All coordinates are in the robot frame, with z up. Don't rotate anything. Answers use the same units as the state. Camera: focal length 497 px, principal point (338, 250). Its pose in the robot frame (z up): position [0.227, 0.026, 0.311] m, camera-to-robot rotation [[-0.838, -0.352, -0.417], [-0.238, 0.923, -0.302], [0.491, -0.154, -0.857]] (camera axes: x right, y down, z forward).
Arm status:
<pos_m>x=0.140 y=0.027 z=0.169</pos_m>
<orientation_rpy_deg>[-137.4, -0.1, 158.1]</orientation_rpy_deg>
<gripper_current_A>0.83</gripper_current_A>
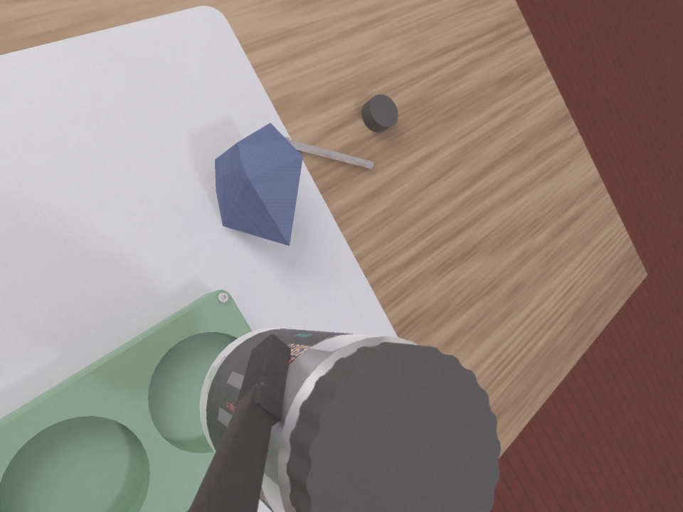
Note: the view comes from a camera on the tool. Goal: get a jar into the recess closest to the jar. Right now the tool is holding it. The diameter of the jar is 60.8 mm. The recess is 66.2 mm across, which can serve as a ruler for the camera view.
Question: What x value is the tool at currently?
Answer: 0.140
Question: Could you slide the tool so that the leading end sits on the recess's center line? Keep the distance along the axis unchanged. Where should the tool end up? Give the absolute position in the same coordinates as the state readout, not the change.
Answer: x=0.144 y=0.032 z=0.169
